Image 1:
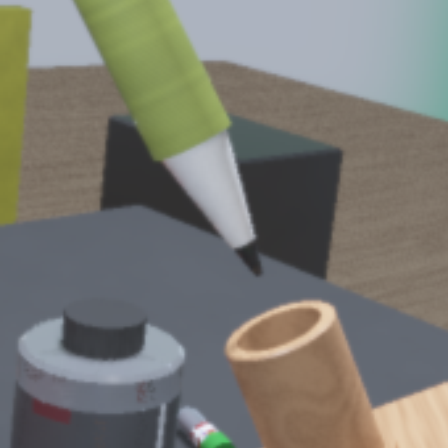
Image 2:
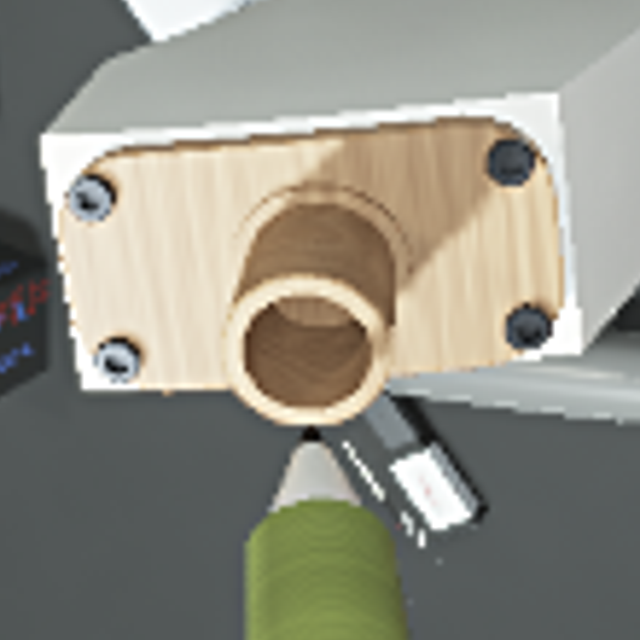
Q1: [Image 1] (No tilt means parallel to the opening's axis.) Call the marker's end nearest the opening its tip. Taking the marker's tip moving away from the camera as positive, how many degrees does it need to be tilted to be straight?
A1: 4°
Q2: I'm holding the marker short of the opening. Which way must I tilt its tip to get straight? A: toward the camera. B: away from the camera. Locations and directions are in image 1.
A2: B
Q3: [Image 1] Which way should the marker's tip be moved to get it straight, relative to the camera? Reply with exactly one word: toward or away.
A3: away
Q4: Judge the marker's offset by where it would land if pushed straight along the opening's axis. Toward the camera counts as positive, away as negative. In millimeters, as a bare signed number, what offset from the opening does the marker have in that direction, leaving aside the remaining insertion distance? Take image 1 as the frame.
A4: -6.1
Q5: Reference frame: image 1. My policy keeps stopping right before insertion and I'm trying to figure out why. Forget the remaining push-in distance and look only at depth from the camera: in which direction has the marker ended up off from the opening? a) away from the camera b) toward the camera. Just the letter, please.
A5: a
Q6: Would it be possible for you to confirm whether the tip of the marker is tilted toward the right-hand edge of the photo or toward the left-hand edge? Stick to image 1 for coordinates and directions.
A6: It is tilted toward the right-hand edge.
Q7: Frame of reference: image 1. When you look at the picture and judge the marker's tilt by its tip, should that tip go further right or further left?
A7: The tip should go further left.
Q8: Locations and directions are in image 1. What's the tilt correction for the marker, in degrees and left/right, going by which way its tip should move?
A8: 5° left
